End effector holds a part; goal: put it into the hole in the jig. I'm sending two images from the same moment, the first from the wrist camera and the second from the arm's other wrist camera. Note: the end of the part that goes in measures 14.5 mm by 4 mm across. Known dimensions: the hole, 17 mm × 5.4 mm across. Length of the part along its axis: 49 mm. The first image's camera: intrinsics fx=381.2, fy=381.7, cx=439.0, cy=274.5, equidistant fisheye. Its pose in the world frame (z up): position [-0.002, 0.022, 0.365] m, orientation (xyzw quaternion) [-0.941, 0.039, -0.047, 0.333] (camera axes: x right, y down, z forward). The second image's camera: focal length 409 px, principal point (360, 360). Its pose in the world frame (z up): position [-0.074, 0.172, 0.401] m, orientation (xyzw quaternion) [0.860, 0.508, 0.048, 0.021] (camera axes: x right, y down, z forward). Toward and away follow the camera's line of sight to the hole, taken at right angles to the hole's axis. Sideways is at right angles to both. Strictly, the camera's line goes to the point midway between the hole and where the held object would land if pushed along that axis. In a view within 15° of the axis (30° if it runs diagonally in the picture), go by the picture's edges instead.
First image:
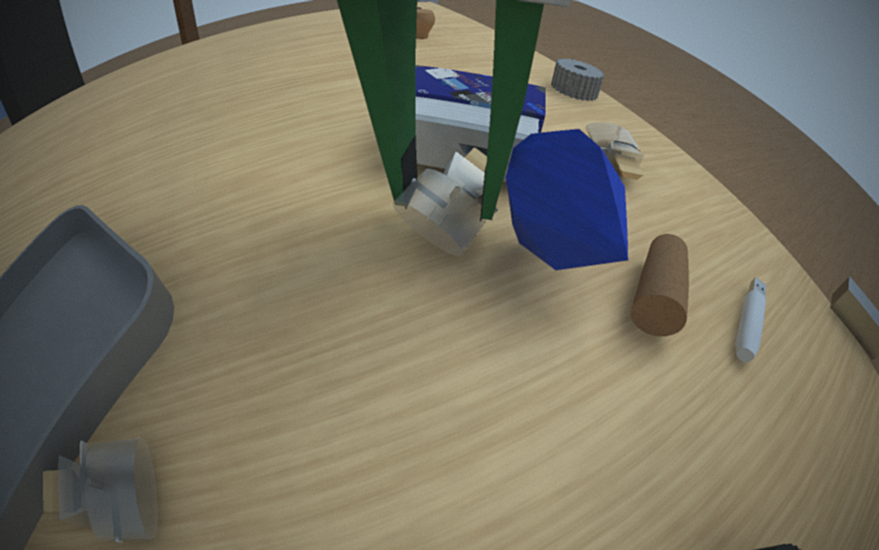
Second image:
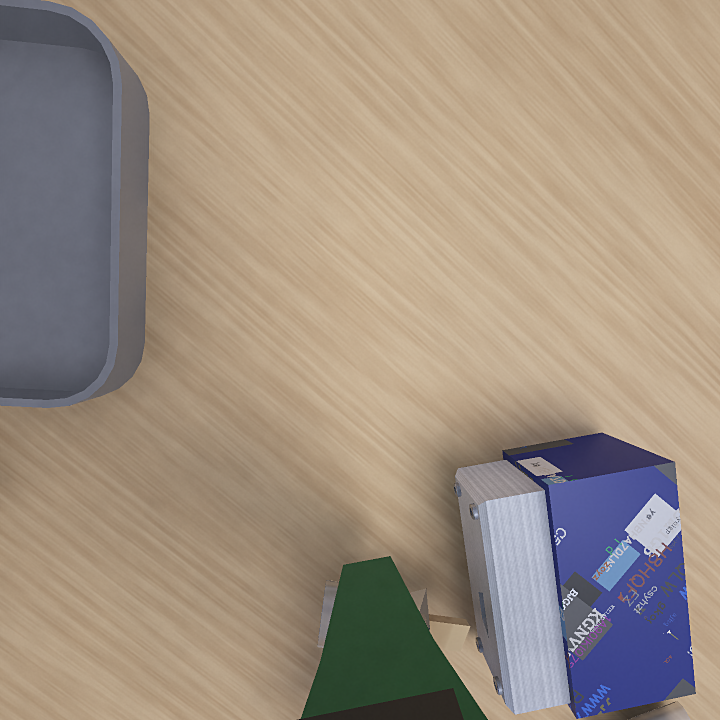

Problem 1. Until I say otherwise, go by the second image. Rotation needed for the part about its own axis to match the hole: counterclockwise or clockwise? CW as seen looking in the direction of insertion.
counterclockwise
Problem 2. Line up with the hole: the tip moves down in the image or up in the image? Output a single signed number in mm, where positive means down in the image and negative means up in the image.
-5.3
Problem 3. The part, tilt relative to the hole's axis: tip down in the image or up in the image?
down
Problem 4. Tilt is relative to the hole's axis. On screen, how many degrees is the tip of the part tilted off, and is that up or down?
15°, down
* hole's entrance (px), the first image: (475, 151)
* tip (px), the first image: (485, 159)
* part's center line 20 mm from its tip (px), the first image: (464, 184)
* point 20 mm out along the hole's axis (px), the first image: (467, 174)
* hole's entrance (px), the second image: (483, 610)
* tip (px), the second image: (464, 633)
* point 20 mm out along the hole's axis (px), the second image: (426, 621)
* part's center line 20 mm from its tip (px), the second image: (406, 625)
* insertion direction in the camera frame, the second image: [0.99, -0.16, 0.05]
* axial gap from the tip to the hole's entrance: 7.8 mm
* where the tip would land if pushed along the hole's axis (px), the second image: (486, 628)
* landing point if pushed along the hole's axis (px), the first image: (488, 151)
